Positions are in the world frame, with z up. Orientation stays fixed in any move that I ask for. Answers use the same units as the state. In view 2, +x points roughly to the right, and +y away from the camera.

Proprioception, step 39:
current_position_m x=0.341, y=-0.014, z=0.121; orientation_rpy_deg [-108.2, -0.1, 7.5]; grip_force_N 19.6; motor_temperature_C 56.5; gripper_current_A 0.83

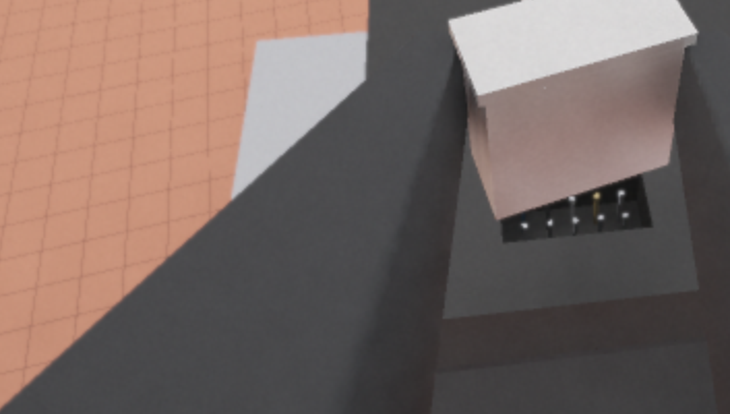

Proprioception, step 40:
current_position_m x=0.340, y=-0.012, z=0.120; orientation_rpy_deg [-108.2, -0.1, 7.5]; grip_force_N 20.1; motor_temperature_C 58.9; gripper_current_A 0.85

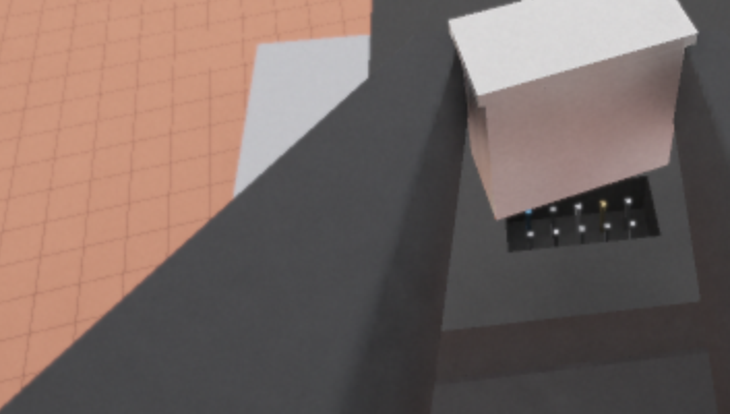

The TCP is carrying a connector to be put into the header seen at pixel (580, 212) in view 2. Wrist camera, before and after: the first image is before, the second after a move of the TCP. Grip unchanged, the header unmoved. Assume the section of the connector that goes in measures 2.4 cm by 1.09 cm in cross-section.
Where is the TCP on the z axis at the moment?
0.120

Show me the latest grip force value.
20.1 N

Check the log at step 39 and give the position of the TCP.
x=0.341, y=-0.014, z=0.121

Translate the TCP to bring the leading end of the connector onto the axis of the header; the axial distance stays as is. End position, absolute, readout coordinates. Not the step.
x=0.341, y=-0.004, z=0.120
